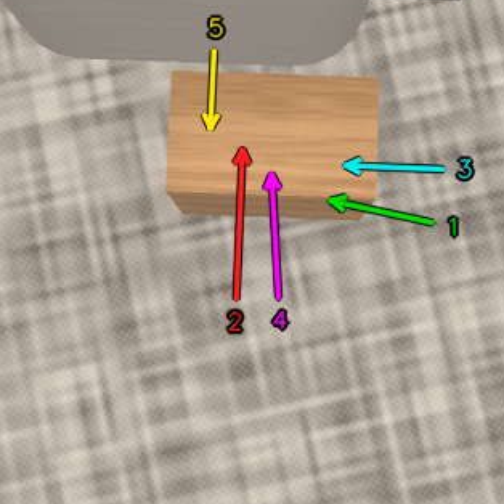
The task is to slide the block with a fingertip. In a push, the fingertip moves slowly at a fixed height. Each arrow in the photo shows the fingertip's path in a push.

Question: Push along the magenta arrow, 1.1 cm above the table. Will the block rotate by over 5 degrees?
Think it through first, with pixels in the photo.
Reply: The push goes from (278, 297) to (271, 174).
In the photo, it goes mostly up.
The center of mass is at (273, 151). Projected to the push's height, it's at (273, 158).
The push's line passes through the center of mass.
Pushing up, through the center of mass, slides it with almost no turn.
Answer: No
